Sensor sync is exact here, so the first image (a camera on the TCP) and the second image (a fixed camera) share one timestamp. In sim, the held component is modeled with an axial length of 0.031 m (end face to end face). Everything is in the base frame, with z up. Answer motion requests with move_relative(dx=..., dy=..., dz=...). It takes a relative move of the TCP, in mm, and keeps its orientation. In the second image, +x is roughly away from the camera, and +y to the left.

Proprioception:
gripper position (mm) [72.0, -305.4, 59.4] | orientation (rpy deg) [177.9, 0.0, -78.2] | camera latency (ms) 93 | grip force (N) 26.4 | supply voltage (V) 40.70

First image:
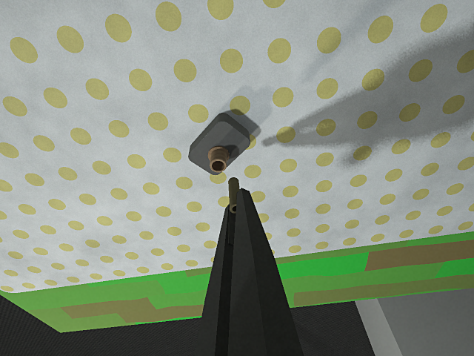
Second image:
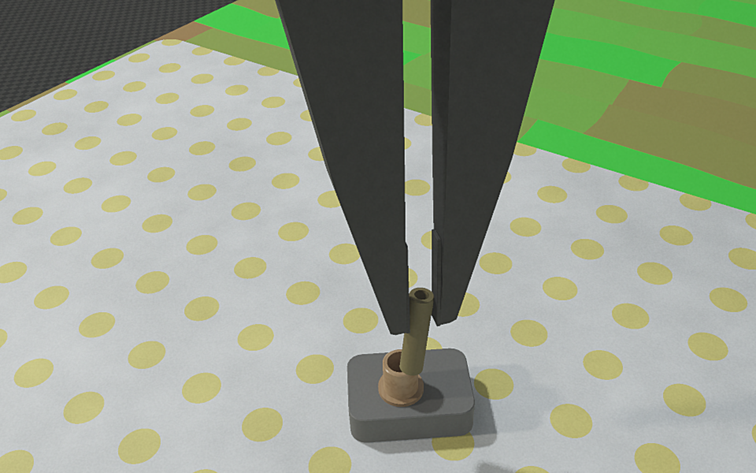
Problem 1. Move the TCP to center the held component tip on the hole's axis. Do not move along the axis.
move_relative(dx=12.3, dy=2.8, dz=0.0)
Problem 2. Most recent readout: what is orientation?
[177.9, 0.0, -78.2]
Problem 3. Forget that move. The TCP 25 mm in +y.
move_relative(dx=0.0, dy=25.0, dz=0.0)
